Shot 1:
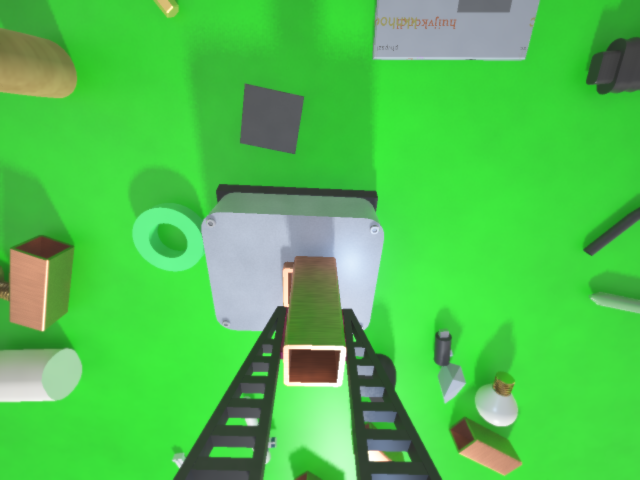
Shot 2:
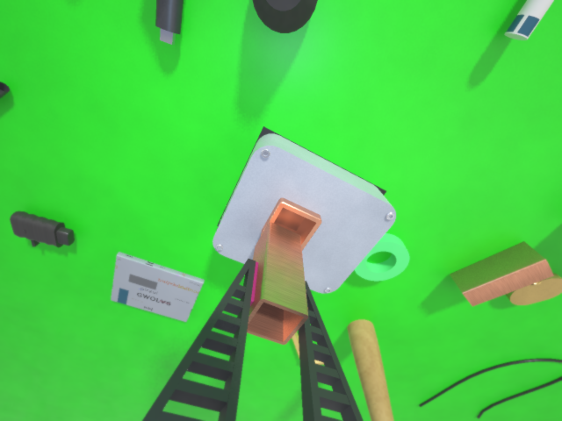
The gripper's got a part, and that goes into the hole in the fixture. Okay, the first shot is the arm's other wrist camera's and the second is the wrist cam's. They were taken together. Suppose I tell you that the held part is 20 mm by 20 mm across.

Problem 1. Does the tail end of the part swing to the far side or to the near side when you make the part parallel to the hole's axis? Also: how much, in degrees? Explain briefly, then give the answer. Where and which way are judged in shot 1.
If it were straight, the part would be seen about 35° from end-on
It's seen about 35° from end-on
Its tail end leans 35 - 35 = 0°
=> 0 deg
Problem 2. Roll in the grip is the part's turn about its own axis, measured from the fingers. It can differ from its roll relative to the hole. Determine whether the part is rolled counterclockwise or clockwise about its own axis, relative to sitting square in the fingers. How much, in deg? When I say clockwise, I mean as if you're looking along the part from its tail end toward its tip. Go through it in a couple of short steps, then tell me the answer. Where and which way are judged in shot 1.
Across its tip, its midline runs from x=294, y=273 to x=334, y=274
Square in the fingers, that would run from x=294, y=273 to x=334, y=274
So it's rolled about 0°
=> 0 deg
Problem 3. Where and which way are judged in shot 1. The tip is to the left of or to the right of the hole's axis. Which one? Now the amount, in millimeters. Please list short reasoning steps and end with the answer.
Tip at x=314, y=273, hole at x=308, y=289
Gap along the axis ≈ 0.3 mm
Pushed straight in, it lands at x=314, y=273
Its miss has a component of 5.7 px right
Scale that way ≈ 1.98 px/mm
Offset = 5.7 / 1.98 = 2.9 mm
=> Right, 2.9 mm
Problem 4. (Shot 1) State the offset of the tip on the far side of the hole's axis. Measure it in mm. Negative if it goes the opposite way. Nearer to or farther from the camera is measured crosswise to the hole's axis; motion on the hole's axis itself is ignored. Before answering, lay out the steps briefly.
Shot 1: tip at x=314, y=273, hole at x=308, y=289
Shot 2: tip at x=277, y=241, hole at x=290, y=229
Let g be the gap along the axis, d the offset away from shot 1's camera, and s the offset to the right in shot 1
s ≈ 2.9 mm
In shot 1 it looks -8.1 mm out along the axis: 0.62 g + 0.78 d - 0.01 s = -8.1
In shot 2 it looks 6.4 mm out along the axis: 0.55 g - 0.71 d - 0.44 s = 6.4
Solving: g = 0.3 mm, d = -10.6 mm
=> -10.6
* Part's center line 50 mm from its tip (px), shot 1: x=314, y=358
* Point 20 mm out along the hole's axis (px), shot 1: x=306, y=317
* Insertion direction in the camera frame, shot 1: [0.00, -0.48, 0.88]
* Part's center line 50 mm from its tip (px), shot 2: x=274, y=315
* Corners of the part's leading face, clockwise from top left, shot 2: x=269, y=221, x=301, y=235, x=284, y=260, x=254, y=247
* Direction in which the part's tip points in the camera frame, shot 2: [0.01, -0.47, 0.88]
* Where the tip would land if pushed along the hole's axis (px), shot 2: x=277, y=241
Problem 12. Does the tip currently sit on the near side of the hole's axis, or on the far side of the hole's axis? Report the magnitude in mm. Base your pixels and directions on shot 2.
Far side, 7.8 mm
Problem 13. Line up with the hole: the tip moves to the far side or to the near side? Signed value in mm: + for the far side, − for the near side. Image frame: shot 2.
-7.8
